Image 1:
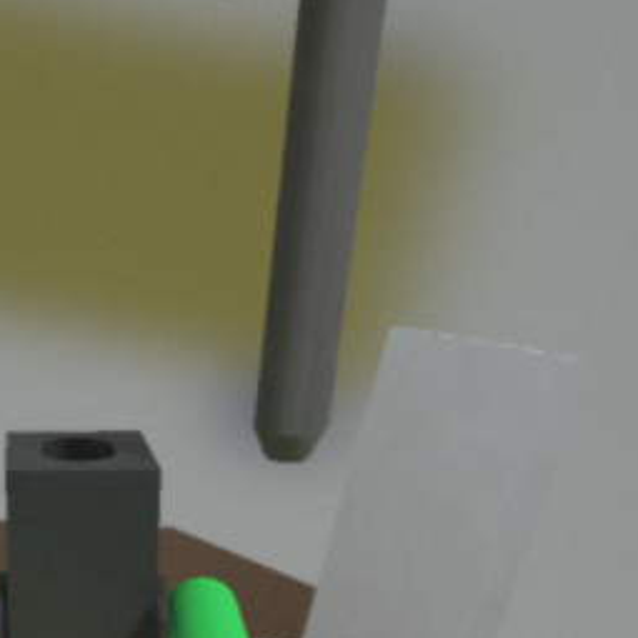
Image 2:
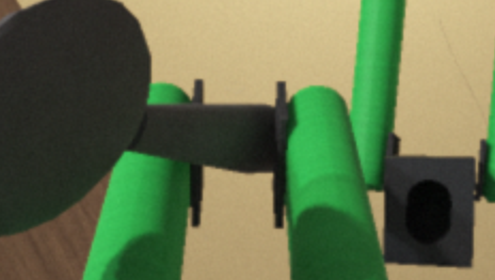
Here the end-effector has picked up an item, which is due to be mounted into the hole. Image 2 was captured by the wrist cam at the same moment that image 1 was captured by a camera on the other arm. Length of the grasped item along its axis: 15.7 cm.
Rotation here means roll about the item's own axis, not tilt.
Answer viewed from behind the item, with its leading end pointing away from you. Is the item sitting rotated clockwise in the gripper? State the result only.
Yes

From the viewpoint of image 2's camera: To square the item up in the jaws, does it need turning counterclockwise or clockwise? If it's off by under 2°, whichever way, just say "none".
Counterclockwise

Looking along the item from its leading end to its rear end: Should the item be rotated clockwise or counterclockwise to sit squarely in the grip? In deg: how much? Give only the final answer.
Clockwise, 27°

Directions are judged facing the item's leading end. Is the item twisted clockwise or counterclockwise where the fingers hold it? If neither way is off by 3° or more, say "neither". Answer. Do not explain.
Counterclockwise
